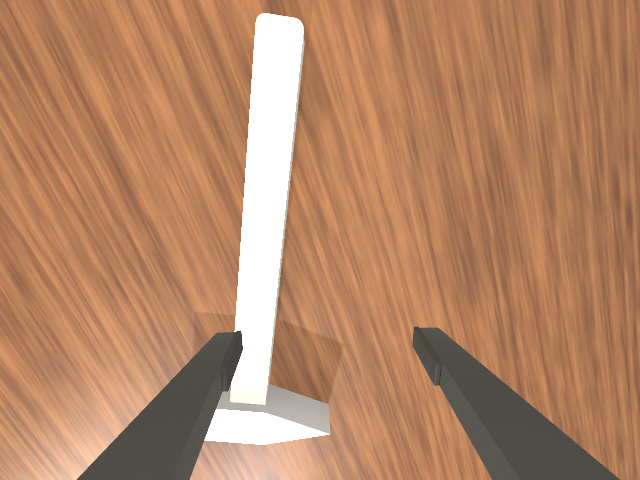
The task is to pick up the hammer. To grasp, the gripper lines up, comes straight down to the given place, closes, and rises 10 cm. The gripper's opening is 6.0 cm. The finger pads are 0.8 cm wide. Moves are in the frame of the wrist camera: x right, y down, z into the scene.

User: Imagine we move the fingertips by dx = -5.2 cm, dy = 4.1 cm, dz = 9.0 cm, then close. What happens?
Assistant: It's held firmly, and lifts cleanly.

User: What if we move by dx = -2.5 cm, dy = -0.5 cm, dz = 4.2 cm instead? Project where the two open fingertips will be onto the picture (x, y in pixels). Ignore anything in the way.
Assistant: (213, 301) and (336, 299)

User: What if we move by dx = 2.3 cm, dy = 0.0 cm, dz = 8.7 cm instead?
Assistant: (312, 294) and (406, 293)
